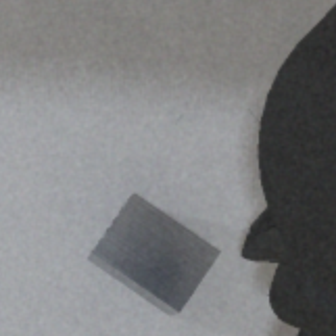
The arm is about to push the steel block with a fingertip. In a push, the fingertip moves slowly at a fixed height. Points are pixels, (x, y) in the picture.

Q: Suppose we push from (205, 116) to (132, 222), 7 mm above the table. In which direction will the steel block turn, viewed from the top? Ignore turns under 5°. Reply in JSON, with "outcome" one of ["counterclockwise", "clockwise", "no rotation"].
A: {"outcome": "counterclockwise"}
